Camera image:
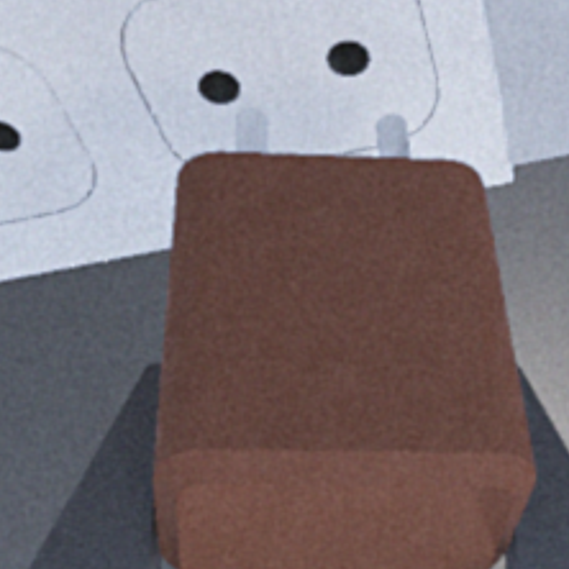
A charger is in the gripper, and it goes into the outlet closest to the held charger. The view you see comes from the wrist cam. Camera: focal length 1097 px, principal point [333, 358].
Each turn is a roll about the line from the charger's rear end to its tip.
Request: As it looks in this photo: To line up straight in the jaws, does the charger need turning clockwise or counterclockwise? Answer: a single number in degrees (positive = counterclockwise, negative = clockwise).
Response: 4
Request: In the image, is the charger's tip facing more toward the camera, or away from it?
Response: away
